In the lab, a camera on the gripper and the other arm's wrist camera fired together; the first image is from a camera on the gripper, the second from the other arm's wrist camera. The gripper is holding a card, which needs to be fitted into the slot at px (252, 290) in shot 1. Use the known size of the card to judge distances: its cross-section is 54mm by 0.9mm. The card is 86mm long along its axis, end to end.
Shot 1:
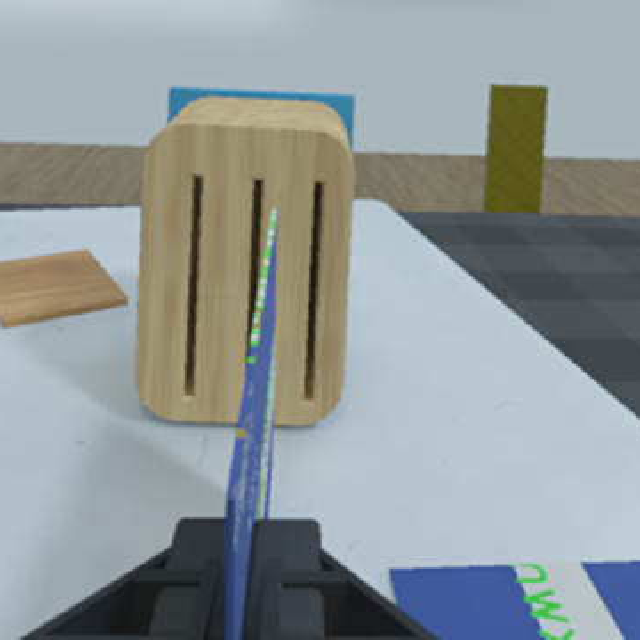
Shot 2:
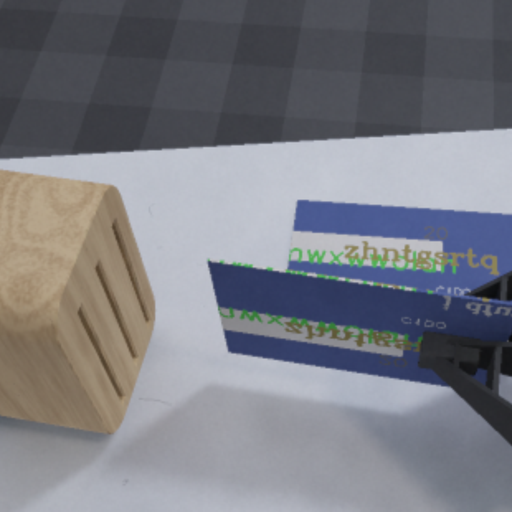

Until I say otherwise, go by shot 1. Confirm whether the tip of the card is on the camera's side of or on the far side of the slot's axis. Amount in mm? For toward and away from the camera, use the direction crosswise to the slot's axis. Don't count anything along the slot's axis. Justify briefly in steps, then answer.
Shot 1: leading end at (272, 337), slot at (252, 290)
Shot 2: leading end at (218, 309), slot at (119, 317)
Let g be the gap along the axis, d the offset away from shot 1's camera, and s the offset to the right in shot 1
s ≈ 5.9 mm
In shot 1 it looks 8.3 mm out along the axis: 0.39 g + 0.92 d - 0.04 s = 8.3
In shot 2 it looks 28.7 mm out along the axis: 0.94 g + 0.27 d + 0.19 s = 28.7
Solving: g = 30.4 mm, d = -3.6 mm
So: camera's side, 3.6 mm
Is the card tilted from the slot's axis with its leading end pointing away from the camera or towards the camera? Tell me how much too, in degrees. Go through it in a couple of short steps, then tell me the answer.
Leading end at (272, 337)
50 mm back along its center line: (255, 507)
If it were straight, that would be at (255, 507)
The difference has a component of 0.0 px away from the camera
At about 6.99 px/mm, that's 0.0 / 6.99 = 0.0 mm
Its back end leans asin(0.0 / 50) = 0° that way
So: 0°
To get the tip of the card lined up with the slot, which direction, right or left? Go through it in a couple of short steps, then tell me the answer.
Leading end at (272, 337), slot at (252, 290)
Gap along the axis ≈ 30.3 mm
Pushed straight in, it lands at (278, 279)
Its miss has a component of 24.0 px right
Scale that way ≈ 4.05 px/mm
Offset = 24.0 / 4.05 = 5.9 mm
So: left
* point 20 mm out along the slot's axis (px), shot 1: (245, 328)
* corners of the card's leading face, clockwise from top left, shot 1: (272, 215), (276, 215), (272, 458), (268, 458)
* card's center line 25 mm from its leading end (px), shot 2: (299, 321)
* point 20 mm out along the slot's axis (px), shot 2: (182, 327)
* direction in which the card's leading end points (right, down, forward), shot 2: [-0.98, -0.15, 0.10]
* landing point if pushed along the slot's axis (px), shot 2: (123, 295)
